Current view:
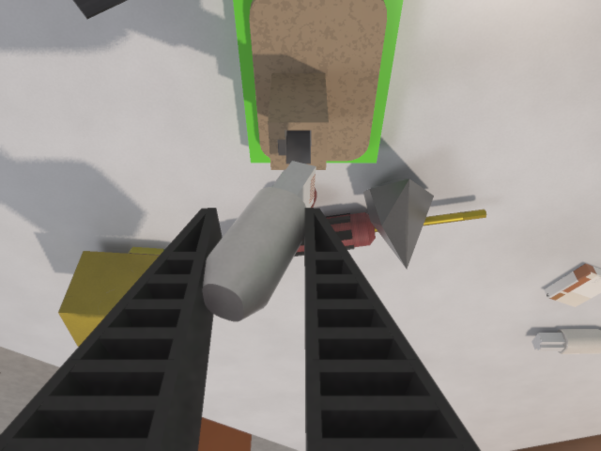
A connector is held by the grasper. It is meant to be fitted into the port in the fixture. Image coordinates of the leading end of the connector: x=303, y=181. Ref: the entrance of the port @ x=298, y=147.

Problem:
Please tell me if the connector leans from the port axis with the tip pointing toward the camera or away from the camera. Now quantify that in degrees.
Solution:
Away, 8.5°
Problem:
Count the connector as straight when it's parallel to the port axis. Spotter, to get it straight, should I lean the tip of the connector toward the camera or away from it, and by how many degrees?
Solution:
Toward the camera, 8.5°
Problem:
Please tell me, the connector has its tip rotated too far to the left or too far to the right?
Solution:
Too far to the right.
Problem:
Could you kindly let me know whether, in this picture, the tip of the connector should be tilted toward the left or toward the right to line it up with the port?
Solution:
The tip should be tilted toward the left.
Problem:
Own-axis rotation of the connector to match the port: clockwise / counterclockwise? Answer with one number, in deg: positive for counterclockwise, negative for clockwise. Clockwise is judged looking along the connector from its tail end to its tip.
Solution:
0.6
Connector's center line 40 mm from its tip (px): x=234, y=285
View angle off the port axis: 38.7°
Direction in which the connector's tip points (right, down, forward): [0.36, -0.60, 0.72]
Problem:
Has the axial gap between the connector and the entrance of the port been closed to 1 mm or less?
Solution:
No
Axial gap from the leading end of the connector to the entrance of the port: 14 mm
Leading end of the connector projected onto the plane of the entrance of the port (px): x=303, y=147
